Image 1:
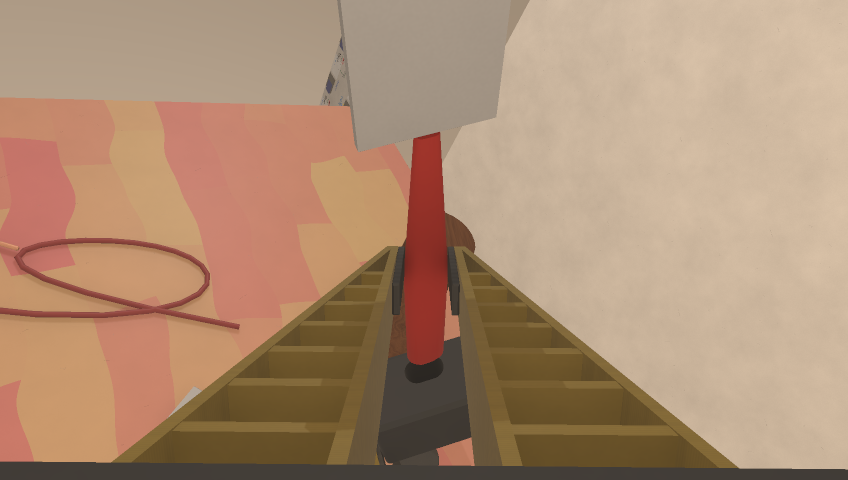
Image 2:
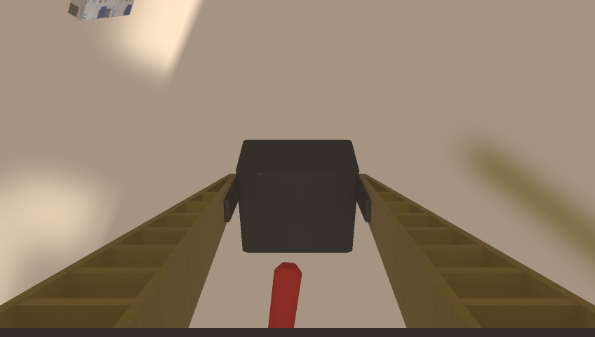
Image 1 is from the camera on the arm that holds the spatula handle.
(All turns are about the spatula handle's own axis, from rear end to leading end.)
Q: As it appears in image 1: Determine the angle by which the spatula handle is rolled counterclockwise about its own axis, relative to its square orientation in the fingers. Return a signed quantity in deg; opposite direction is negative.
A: 21.0
